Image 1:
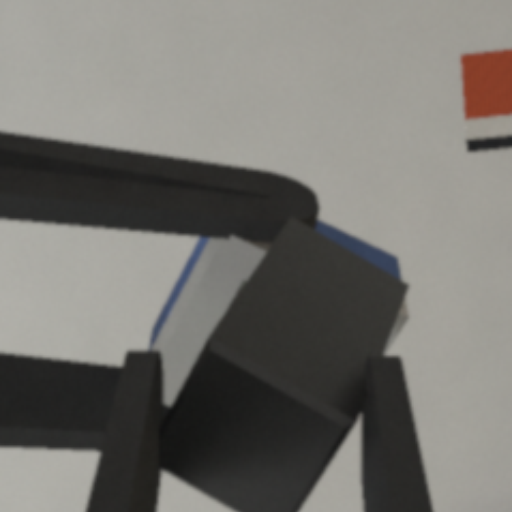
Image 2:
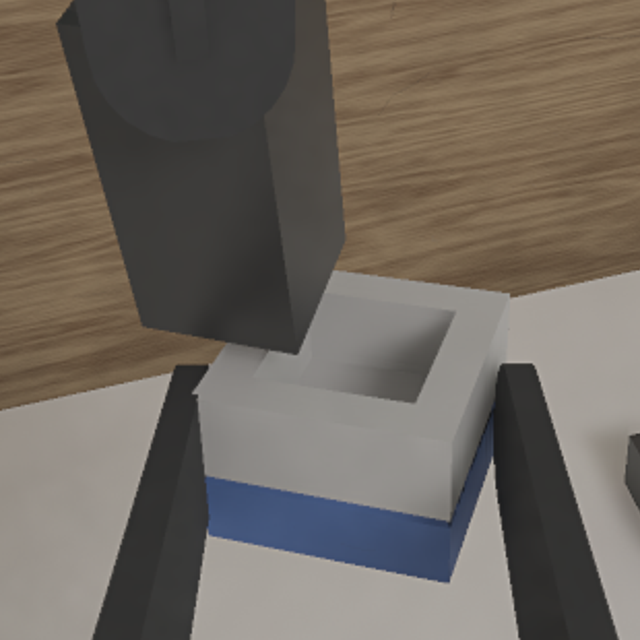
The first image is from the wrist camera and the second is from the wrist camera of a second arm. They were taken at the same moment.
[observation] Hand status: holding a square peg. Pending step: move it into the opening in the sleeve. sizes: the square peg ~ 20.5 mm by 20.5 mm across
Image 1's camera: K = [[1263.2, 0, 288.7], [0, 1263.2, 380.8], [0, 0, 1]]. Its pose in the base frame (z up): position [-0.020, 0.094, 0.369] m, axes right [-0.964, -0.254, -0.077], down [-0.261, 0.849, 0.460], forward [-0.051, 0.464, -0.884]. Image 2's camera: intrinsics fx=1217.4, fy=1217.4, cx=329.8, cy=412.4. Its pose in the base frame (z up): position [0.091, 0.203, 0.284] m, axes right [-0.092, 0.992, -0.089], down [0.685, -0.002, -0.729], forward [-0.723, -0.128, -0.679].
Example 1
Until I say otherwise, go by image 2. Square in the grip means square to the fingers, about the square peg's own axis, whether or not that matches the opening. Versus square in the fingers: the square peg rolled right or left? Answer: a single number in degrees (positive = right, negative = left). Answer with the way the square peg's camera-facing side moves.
-26

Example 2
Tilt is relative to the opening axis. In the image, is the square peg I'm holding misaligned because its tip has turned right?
Yes

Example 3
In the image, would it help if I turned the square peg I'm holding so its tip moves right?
No

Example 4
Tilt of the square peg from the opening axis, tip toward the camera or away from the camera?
Away

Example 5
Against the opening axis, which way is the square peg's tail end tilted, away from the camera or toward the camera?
Toward

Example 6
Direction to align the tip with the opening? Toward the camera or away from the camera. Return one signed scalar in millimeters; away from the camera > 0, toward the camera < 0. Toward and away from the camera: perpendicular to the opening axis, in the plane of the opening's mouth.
-6.2

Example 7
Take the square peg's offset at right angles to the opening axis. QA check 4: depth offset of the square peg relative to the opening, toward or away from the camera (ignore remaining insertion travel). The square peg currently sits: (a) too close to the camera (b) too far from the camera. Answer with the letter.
b

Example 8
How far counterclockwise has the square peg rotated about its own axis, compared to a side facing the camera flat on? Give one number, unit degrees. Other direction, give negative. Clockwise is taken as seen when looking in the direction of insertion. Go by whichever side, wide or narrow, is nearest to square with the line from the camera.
-27
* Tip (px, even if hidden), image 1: (320, 301)
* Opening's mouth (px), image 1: (272, 356)
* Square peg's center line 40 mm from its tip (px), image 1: (255, 423)
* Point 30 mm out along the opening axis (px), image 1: (271, 460)
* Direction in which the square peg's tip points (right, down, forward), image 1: [0.23, -0.44, 0.87]
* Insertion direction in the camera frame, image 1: [-0.01, -0.51, 0.86]
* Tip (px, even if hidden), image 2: (247, 287)
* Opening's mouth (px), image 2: (357, 343)
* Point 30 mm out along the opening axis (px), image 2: (349, 122)
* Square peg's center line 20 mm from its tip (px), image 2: (225, 166)
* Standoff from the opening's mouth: 5.5 mm
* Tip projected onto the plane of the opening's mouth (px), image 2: (250, 323)
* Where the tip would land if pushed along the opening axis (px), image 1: (319, 285)

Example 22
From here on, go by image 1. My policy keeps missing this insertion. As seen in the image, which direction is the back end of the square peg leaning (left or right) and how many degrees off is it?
Left, 13 degrees
